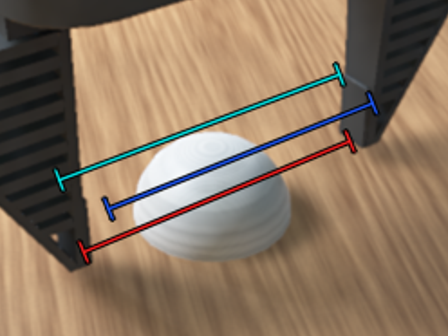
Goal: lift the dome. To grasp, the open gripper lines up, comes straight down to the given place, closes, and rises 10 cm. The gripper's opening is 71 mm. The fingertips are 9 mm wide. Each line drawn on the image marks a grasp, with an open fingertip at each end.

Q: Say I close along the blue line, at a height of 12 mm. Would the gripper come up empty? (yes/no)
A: yes
